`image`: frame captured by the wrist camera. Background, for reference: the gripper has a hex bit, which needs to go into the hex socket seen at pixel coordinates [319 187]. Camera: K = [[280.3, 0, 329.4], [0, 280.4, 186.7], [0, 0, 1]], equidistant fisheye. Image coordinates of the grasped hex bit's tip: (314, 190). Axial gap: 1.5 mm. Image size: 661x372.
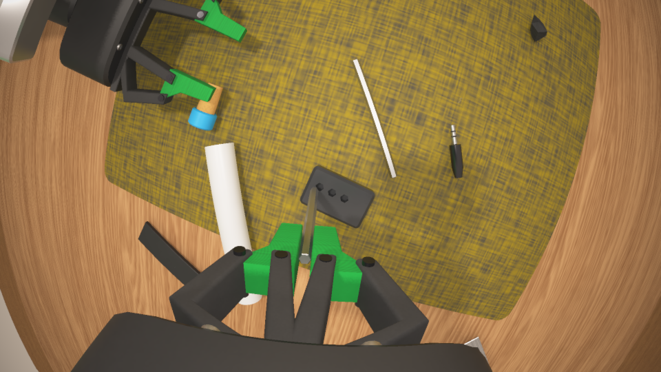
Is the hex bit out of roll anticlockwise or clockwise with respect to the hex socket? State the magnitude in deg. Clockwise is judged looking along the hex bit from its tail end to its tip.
Can't tell exactly from this view: probably between 14° anticlockwise and 44° anticlockwise. A closer look or another angle would help.

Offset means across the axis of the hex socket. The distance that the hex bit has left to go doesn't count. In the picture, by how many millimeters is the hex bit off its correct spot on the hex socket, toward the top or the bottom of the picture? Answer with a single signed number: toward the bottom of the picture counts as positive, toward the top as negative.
+2.1 mm

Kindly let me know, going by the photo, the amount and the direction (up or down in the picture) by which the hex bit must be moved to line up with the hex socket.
Up, 2.1 mm

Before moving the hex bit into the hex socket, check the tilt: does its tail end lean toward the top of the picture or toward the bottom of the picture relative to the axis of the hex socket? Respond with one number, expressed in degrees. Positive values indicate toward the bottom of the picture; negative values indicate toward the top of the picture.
7

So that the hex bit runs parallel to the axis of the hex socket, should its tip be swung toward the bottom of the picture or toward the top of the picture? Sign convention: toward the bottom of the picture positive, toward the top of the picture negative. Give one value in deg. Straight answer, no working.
7

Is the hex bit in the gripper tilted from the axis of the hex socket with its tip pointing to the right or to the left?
Left
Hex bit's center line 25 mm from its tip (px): (312, 204)
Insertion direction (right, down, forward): [0.10, -0.19, 0.98]
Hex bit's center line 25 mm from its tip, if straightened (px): (307, 198)
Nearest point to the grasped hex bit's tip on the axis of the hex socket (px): (319, 187)
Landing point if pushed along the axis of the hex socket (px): (314, 189)
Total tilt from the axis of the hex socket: 9°
